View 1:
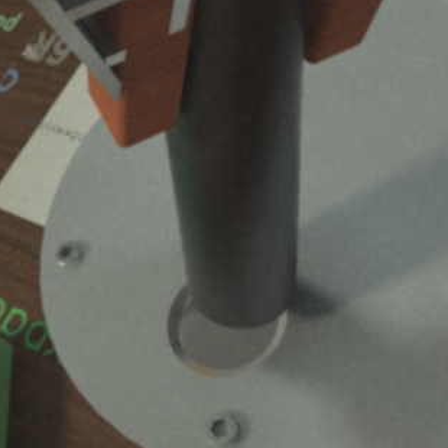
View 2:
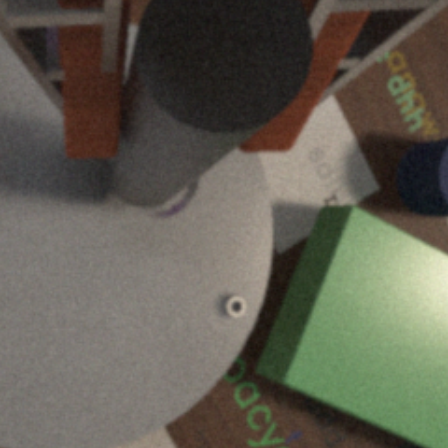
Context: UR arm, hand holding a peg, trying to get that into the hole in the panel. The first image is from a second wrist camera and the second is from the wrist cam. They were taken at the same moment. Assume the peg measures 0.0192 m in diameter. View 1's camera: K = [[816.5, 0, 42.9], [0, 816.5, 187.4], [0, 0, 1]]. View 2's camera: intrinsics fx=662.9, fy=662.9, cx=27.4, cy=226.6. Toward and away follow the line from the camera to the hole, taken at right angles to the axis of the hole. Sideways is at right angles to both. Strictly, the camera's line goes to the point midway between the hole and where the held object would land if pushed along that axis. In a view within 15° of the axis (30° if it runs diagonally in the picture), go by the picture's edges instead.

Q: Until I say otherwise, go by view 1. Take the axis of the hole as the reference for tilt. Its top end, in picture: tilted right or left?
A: right
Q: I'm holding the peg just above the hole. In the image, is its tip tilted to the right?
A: No
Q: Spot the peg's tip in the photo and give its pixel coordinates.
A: (241, 282)
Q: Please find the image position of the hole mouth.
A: (225, 317)
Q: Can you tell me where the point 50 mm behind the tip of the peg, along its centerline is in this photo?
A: (228, 77)
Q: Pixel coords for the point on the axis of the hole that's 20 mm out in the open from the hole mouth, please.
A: (185, 268)
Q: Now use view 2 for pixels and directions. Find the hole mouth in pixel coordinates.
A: (157, 172)
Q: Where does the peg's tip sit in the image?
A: (145, 169)
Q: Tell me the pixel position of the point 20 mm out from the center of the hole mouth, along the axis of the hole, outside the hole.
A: (193, 165)
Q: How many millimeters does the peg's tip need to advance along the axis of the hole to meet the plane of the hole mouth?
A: 7 mm
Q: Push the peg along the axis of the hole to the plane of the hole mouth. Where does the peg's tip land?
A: (134, 171)
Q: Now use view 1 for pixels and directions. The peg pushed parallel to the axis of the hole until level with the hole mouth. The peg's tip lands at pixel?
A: (253, 300)
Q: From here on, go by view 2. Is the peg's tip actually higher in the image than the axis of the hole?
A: Yes
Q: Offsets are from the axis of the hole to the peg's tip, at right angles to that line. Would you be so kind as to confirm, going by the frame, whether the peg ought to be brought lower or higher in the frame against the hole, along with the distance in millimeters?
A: Lower, 1 mm
